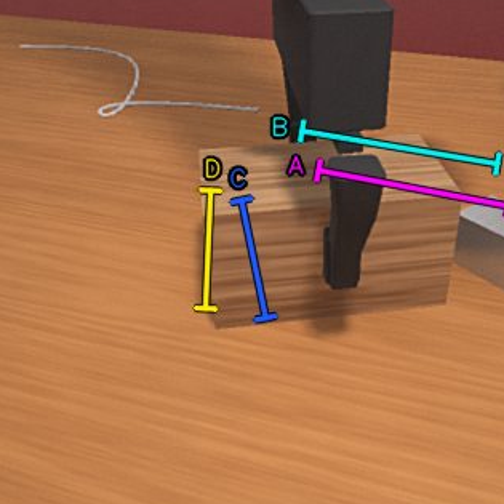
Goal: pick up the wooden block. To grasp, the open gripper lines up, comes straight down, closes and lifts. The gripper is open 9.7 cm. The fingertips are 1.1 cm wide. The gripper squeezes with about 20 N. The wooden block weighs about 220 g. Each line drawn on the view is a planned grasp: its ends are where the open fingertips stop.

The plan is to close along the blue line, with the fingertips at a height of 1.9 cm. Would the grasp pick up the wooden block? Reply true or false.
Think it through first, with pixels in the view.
Open fingertips: (241, 200) and (265, 317)
Way in: clear.
The fingers overlap it by 3.8 cm from their tips.
Width at the pads: 6.0 cm
Once gripped, the pads press on it head-on.
Weight: about 220 g
Center of mass: (321, 227), 3.3 cm horizontally from the middle of where it's gripped
The pads can hold that.
Answer: true
